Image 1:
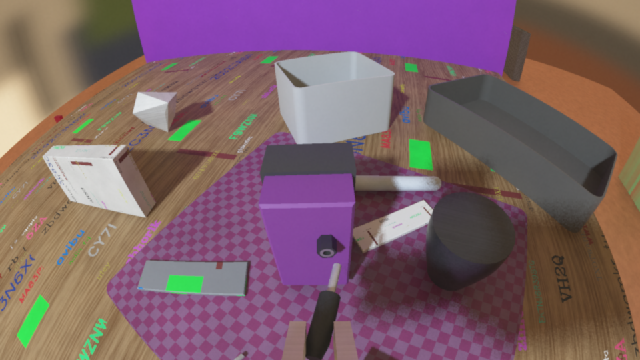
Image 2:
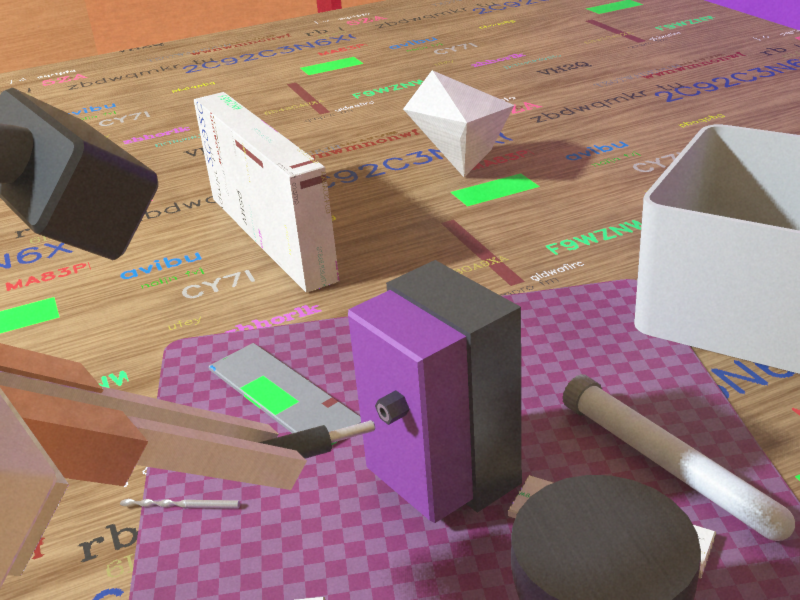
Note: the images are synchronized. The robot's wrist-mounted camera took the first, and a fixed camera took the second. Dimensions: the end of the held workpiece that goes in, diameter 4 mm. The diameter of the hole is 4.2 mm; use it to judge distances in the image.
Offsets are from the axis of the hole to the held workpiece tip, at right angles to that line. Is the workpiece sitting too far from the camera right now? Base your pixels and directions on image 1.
No
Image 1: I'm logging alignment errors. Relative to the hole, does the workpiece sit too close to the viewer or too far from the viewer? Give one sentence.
It sits too close to the viewer.
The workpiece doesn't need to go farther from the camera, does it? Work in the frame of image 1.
Yes, it does.
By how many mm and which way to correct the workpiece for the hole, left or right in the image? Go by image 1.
5 mm left
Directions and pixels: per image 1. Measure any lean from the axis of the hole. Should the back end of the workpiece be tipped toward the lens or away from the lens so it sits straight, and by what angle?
Away from the lens, 6°
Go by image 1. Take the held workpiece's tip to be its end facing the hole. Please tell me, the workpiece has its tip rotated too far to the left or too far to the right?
Too far to the right.
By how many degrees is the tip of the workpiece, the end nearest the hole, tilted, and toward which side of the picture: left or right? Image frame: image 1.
13° to the right
